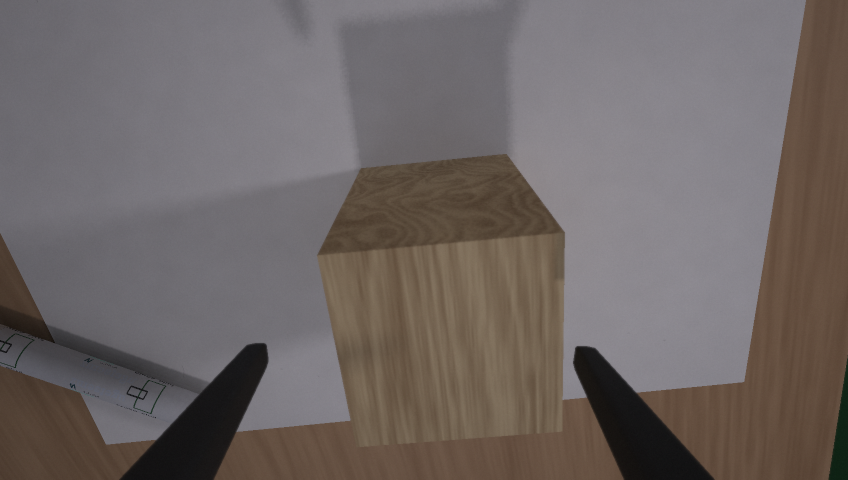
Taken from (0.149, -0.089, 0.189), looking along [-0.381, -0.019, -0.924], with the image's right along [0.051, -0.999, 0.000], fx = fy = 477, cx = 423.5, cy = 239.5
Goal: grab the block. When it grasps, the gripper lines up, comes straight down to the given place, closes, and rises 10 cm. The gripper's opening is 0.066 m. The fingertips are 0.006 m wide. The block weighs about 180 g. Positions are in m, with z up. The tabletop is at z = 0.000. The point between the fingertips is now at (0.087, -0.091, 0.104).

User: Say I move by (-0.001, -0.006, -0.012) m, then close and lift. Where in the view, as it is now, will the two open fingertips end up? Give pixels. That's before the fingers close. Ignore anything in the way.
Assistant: (310, 327) and (585, 330)

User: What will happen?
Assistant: The fingers miss it, and close on air.
